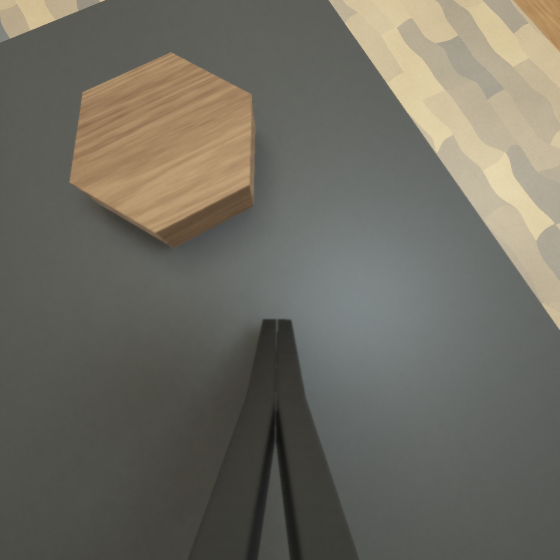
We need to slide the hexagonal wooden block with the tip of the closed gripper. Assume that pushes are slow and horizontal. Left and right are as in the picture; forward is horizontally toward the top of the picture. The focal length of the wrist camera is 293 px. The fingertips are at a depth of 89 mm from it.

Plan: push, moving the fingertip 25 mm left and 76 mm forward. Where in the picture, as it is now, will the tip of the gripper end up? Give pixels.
(206, 120)

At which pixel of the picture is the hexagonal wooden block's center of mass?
(172, 152)

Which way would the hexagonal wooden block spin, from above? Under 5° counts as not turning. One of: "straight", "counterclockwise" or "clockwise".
counterclockwise
